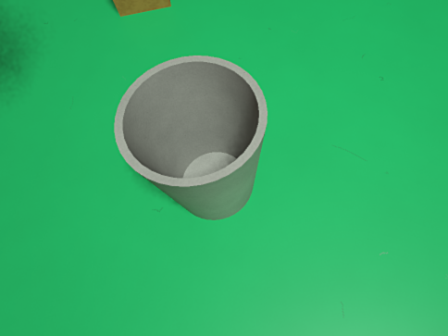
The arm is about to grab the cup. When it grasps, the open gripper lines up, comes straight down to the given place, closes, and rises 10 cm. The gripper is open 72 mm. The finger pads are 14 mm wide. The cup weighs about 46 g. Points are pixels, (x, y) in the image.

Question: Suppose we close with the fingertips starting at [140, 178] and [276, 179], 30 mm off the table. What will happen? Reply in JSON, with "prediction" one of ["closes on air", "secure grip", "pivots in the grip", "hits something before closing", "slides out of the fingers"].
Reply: {"prediction": "secure grip"}
